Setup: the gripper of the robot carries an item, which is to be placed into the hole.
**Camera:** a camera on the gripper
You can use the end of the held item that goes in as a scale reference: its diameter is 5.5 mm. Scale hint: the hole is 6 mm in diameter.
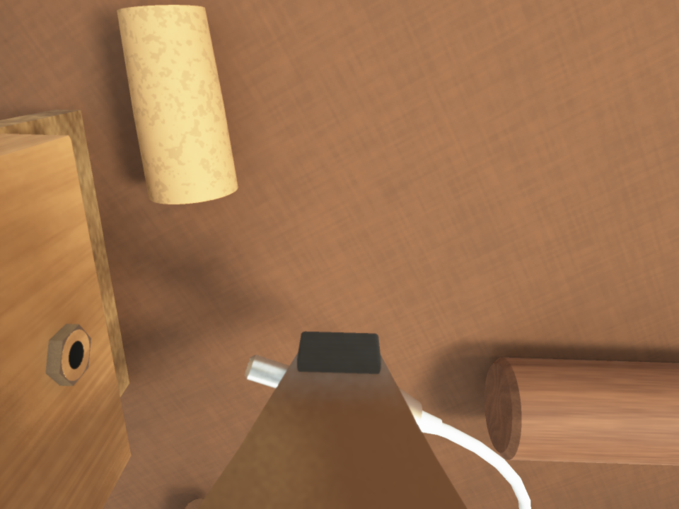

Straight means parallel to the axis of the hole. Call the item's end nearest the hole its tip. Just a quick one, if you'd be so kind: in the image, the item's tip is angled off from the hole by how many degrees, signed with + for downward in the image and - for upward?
-16°
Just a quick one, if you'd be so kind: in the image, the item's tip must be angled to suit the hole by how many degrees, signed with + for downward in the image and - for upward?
+16°
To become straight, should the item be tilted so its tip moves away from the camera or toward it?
It should be tilted so its tip moves away from the camera.
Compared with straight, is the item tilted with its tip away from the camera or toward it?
It's tilted with its tip toward the camera.
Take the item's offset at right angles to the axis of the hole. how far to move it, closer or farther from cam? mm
closer, 0.7 mm
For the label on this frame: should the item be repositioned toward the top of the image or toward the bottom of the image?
Top
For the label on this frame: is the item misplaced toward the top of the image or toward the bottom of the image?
Bottom
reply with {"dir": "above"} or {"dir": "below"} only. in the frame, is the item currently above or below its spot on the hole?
{"dir": "below"}
